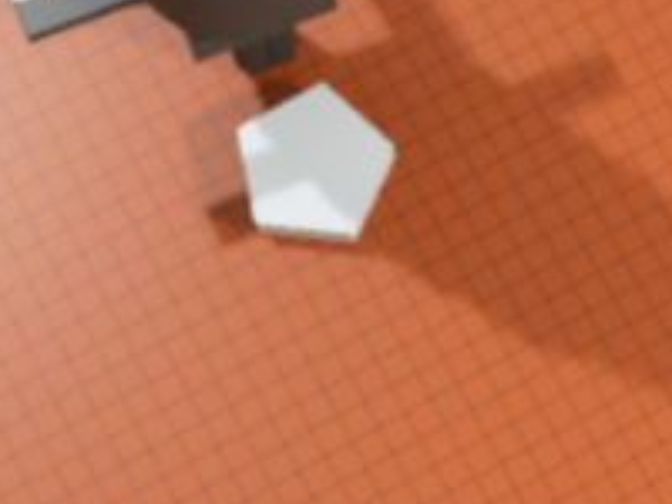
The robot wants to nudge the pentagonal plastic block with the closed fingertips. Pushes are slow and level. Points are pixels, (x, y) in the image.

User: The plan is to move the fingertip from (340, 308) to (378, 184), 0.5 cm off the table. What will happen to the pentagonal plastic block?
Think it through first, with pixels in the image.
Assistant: In the image, it goes mostly up.
The center of mass is at (313, 167).
The push's line passes right of the center of mass.
Pushing up, right of the center of mass, turns it counterclockwise.
Answer: It slides, and turns counterclockwise by about 40° (seen from above).
